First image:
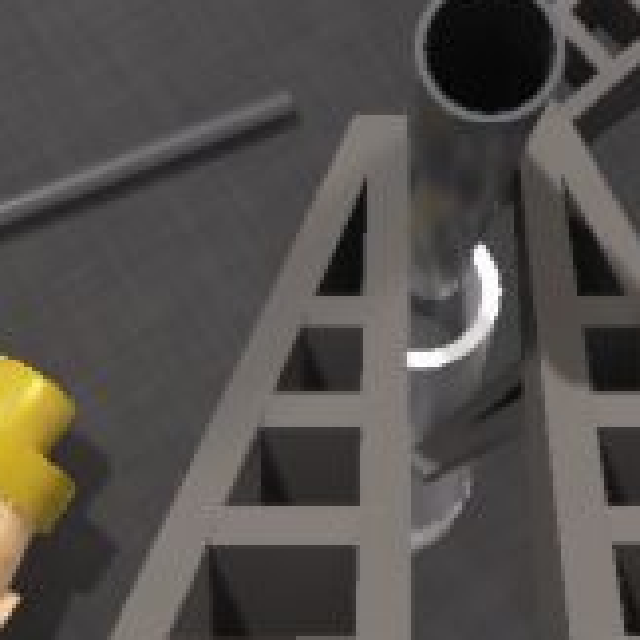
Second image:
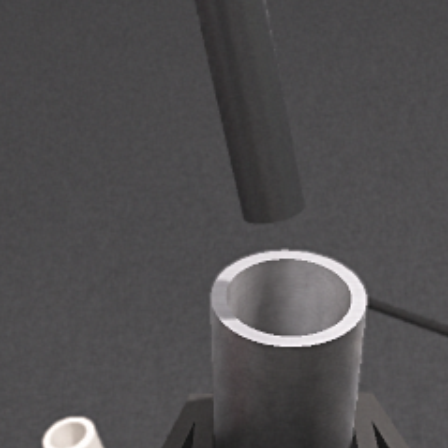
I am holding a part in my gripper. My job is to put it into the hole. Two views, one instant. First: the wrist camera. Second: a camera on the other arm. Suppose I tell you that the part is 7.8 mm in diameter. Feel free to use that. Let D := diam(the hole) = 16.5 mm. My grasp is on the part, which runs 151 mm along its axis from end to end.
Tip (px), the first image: (432, 268)
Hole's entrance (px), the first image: (419, 290)
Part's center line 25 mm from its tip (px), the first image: (436, 251)
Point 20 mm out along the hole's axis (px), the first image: (429, 228)
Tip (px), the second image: (274, 211)
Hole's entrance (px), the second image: (288, 295)
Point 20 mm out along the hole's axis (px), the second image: (294, 162)
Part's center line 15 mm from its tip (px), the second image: (249, 91)
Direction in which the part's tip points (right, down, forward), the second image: [0.19, 0.88, 0.45]
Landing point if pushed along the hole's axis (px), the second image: (272, 292)
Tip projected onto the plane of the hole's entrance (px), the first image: (426, 306)
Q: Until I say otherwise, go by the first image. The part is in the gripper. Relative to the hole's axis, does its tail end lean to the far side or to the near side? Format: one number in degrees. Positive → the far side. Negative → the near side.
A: -18
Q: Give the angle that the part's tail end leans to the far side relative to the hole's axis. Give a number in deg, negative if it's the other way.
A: -18
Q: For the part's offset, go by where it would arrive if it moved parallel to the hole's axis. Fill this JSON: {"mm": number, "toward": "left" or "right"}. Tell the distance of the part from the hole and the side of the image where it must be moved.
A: {"mm": 1.2, "toward": "left"}
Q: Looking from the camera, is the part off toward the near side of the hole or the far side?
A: Near side
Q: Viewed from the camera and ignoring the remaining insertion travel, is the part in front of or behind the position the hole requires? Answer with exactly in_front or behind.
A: in_front
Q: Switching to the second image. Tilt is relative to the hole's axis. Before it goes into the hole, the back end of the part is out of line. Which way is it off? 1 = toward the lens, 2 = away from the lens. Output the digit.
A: 2
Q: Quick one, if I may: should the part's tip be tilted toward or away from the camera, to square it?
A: Away
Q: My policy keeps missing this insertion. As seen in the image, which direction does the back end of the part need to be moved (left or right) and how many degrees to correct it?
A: Right, 13 degrees
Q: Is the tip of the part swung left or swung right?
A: It's swung right.
